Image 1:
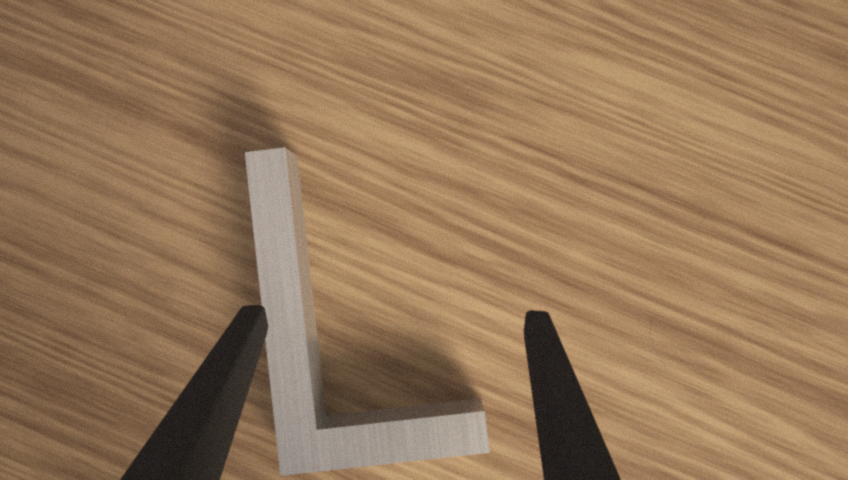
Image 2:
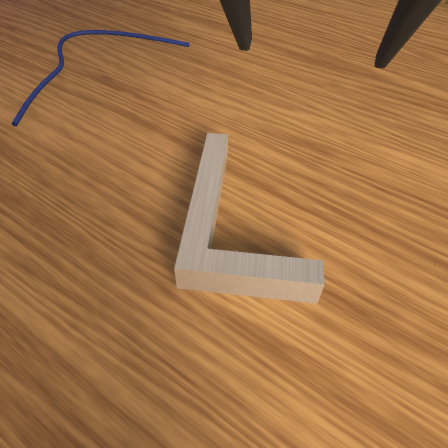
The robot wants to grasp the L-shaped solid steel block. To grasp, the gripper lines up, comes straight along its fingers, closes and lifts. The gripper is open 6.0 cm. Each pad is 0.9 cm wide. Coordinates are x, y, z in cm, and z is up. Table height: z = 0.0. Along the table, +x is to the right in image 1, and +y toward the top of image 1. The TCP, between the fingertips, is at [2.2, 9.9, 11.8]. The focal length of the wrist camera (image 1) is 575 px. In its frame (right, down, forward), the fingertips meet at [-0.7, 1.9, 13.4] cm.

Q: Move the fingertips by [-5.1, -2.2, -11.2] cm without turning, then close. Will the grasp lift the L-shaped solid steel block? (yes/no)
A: yes

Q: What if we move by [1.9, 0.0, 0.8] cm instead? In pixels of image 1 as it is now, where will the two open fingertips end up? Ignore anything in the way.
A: [343, 321] and [618, 326]

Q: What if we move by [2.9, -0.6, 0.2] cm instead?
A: [388, 343] and [654, 348]

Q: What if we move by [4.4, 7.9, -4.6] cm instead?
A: [449, 50] and [641, 51]
